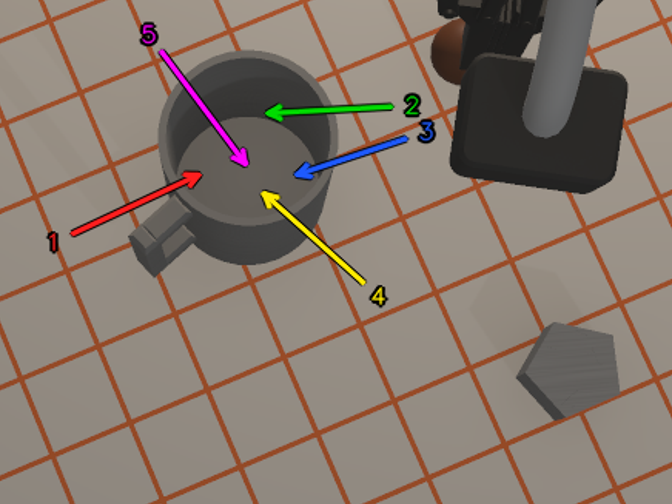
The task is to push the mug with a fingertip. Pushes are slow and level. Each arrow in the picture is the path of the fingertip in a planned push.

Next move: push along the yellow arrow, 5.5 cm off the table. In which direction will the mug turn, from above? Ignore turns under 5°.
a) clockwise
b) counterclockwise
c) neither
c
